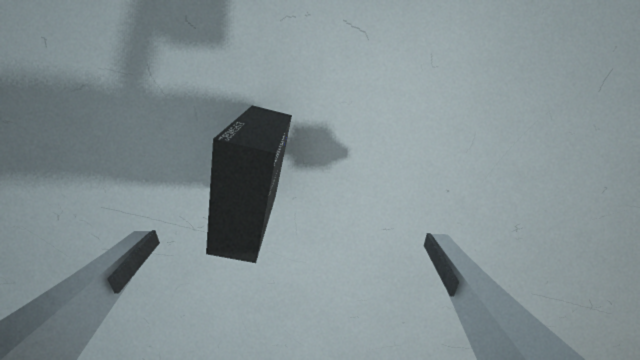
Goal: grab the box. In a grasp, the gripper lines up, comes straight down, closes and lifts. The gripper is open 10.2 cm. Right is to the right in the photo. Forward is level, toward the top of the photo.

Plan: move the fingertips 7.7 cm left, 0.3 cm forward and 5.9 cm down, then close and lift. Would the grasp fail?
Yes.

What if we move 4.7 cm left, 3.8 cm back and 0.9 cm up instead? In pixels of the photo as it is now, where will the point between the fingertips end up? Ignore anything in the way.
(183, 321)

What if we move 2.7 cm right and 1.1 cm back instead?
(359, 259)

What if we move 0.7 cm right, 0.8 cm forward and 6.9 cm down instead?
(313, 152)
